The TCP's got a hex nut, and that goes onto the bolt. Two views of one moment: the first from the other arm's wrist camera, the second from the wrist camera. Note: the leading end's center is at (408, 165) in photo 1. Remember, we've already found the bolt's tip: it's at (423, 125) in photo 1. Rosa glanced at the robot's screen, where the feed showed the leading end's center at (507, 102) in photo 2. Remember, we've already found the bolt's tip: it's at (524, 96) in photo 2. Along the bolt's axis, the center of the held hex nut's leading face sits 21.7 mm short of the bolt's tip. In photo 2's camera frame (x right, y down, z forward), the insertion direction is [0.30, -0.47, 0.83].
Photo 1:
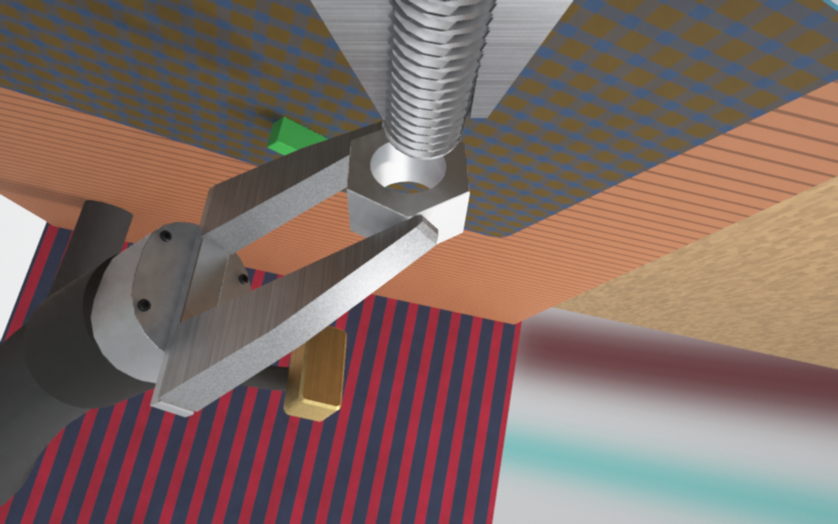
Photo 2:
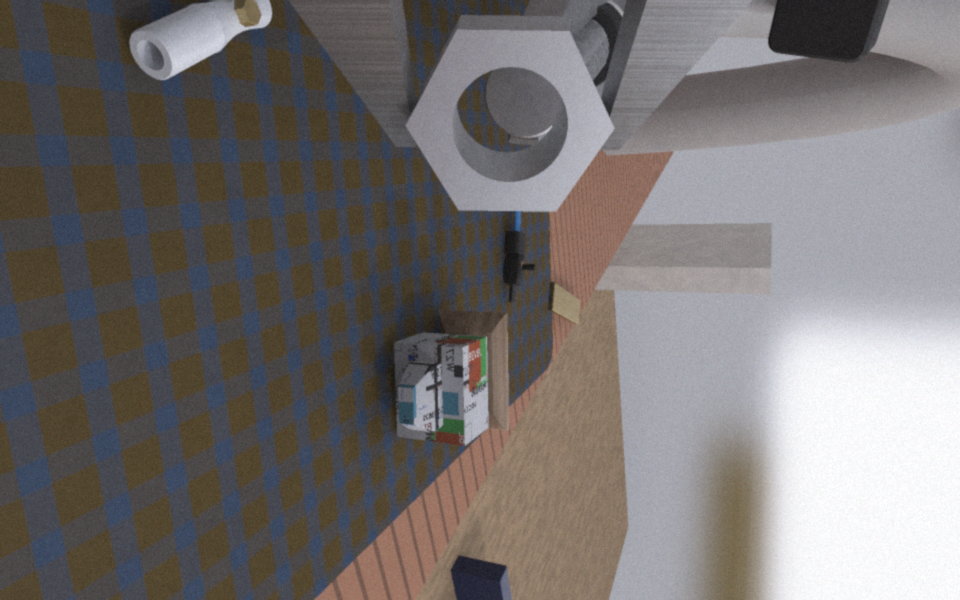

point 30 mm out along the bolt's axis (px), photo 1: (416, 174)
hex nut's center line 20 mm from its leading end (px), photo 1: (406, 205)
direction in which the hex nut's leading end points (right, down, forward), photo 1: [0.04, -0.58, -0.81]
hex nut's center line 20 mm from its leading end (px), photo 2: (509, 126)
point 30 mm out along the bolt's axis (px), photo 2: (493, 123)
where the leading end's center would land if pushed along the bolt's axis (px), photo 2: (529, 84)
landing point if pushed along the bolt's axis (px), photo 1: (412, 128)

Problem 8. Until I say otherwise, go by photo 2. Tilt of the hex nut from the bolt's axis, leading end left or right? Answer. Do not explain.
left

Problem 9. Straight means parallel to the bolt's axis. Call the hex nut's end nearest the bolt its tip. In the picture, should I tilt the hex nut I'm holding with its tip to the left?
No

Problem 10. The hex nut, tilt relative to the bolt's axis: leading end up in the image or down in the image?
up

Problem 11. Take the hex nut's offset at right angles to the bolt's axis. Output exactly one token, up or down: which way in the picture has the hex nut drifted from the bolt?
up

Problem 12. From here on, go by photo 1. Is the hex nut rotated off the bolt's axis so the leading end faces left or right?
left
